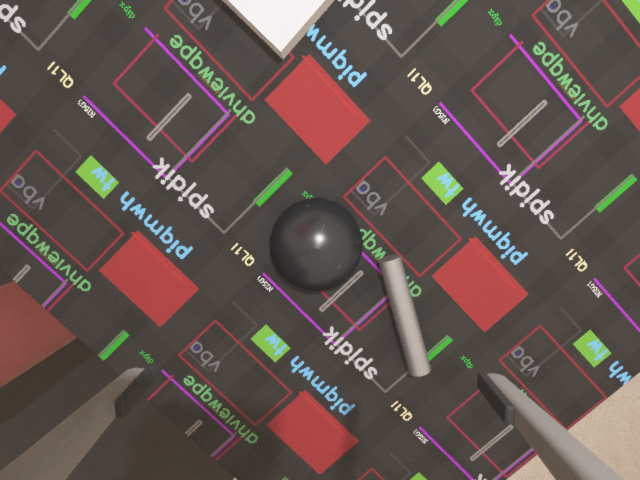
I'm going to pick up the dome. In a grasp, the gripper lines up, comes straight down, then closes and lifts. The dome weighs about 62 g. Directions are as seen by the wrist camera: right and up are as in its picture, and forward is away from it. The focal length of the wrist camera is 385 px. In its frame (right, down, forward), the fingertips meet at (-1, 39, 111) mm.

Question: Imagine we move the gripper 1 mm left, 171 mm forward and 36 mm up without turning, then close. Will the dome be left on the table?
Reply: Yes

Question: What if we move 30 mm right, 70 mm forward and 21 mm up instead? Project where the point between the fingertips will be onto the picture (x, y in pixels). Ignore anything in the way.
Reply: (380, 278)

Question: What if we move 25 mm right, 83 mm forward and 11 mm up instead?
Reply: (368, 296)

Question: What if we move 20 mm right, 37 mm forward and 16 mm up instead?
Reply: (369, 300)

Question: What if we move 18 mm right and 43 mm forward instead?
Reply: (361, 338)
